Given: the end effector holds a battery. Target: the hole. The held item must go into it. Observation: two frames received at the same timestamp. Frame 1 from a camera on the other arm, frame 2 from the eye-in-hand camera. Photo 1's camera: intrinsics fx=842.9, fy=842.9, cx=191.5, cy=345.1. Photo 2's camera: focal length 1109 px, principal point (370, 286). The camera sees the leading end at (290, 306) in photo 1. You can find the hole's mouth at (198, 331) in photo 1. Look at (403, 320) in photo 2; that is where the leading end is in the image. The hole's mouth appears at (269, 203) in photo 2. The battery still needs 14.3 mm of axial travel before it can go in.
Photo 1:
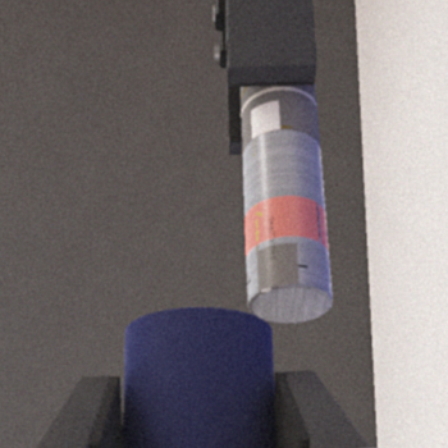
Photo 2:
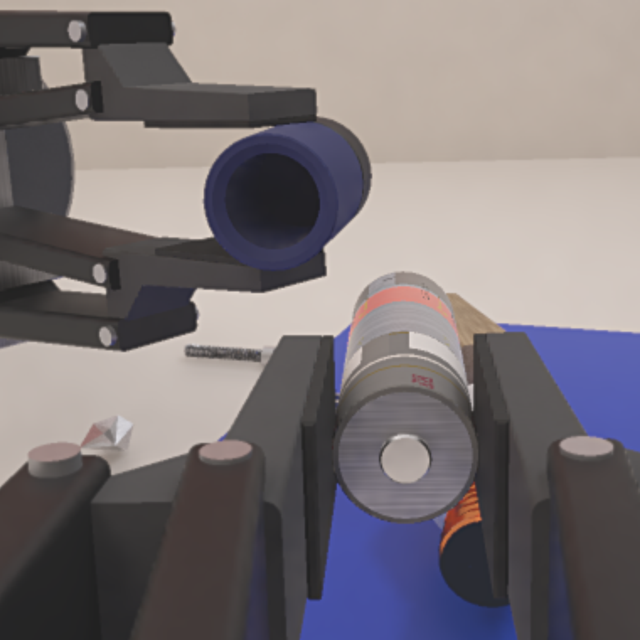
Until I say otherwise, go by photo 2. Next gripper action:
Swing the battery's tail end 8° left, pivoting on its leading end. Move the battery 0.0279 m left and 0.0184 m up in the image. Then guide it straight in.
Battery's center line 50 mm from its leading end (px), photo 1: (279, 122)
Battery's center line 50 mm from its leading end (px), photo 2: (404, 414)
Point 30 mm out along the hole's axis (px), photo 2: (225, 231)
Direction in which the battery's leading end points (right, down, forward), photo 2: [0.02, -0.23, 0.97]
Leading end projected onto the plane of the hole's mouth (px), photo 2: (412, 301)
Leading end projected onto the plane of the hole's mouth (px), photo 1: (292, 369)
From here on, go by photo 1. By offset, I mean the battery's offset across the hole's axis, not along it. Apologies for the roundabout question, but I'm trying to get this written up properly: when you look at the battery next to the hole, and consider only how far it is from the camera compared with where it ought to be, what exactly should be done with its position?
Move it closer to the camera
